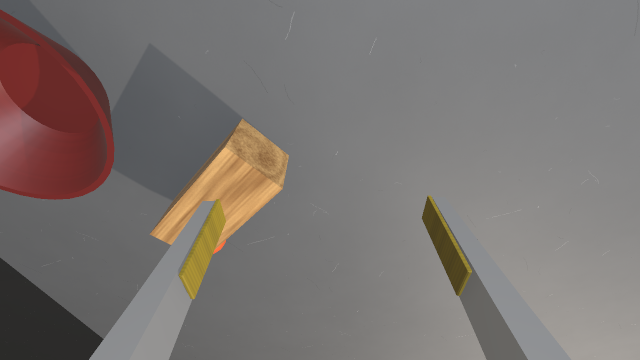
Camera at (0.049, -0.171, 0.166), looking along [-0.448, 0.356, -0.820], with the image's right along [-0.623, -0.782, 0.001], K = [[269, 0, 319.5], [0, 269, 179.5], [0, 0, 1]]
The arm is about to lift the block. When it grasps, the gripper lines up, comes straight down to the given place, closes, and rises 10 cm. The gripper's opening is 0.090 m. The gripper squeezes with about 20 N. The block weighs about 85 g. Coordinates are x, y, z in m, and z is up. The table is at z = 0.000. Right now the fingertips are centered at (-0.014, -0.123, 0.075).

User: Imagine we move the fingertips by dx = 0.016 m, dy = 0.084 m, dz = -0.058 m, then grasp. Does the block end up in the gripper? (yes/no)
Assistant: yes
